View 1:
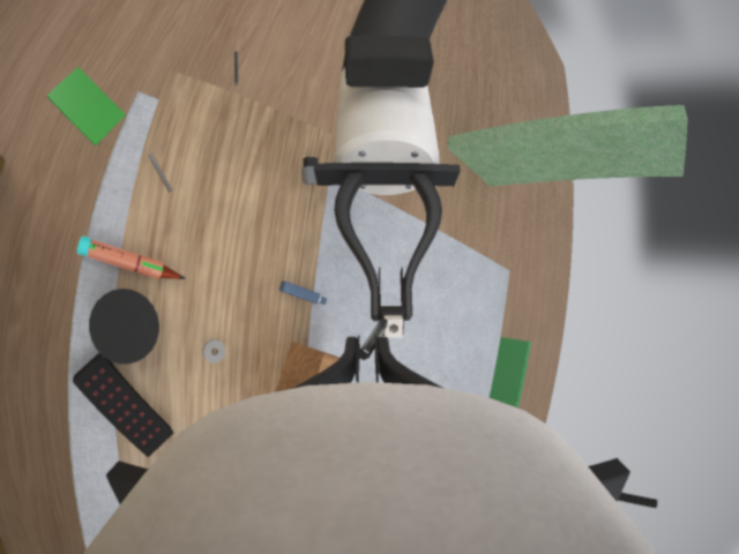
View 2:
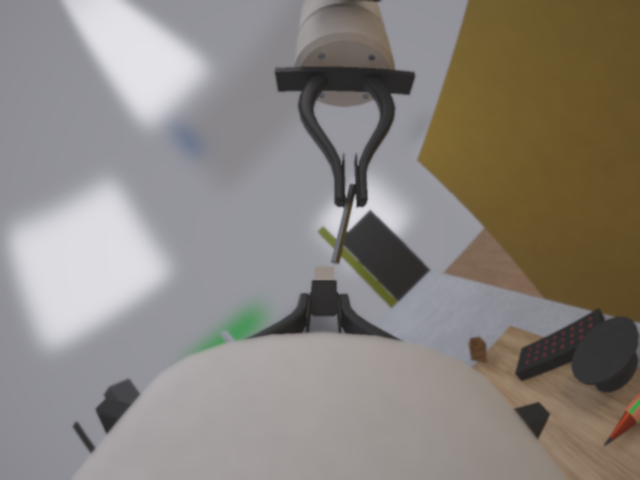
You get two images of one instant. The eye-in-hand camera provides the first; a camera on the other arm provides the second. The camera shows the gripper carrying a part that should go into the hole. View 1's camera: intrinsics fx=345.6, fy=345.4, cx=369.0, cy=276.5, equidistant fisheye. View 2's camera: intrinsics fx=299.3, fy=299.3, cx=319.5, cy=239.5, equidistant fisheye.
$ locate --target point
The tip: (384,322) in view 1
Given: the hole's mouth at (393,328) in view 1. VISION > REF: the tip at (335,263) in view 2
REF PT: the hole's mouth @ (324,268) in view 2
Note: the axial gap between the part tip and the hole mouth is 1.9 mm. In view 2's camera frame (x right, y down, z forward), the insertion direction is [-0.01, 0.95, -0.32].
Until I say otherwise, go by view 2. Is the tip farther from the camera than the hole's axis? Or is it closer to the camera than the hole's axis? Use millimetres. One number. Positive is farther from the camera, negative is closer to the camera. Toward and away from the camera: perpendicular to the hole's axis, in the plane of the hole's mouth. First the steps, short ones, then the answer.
View 2: tip at (335,263), hole at (324,268)
View 1: tip at (384,322), hole at (393,328)
Let g be the gap along the axis, d the offset away from view 2's camera, and s the offset to the right in view 2
s ≈ 5.4 mm
In view 2 it looks 2.8 mm out along the axis: 0.97 g - 0.23 d = 2.8
In view 1 it looks -4.5 mm out along the axis: 0.32 g + 0.92 d - 0.24 s = -4.5
Solving: g = 1.9 mm, d = -4.1 mm
=> -4.1

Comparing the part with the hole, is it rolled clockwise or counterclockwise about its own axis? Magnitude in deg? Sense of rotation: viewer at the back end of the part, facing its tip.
Unclear from this view: somewhere between 22 degrees clockwise and 8 degrees counterclockwise. I'd look again from closer, or from another side.

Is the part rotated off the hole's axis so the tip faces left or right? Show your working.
Tip at (335,263)
30 mm back along its center line: (347,210)
If it were straight, that would be at (334,208)
The difference has a component of 12.7 px right
At about 1.87 px/mm, that's 12.7 / 1.87 = 6.8 mm
Its back end leans asin(6.8 / 30) = 13° that way, so its tip points left
=> left

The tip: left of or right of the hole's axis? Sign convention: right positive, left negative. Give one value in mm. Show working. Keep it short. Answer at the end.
Tip at (335,263), hole at (324,268)
Gap along the axis ≈ 1.9 mm
Pushed straight in, it lands at (335,266)
Its miss has a component of 10.7 px right
Scale that way ≈ 1.98 px/mm
Offset = 10.7 / 1.98 = 5.4 mm
=> 5.4

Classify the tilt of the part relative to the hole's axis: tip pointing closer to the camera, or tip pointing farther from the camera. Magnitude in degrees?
1 degree closer
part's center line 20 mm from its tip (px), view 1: (376,334)
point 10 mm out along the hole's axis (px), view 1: (395,334)
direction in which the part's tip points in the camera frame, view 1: [0.22, -0.17, 0.96]
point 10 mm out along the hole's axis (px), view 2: (324,250)
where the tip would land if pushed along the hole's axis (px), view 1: (383,321)

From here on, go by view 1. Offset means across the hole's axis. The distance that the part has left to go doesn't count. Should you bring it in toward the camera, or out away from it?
Out away from it

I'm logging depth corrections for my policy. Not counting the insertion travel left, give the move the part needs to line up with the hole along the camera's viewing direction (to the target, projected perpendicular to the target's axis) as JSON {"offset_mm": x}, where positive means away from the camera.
{"offset_mm": 5.2}
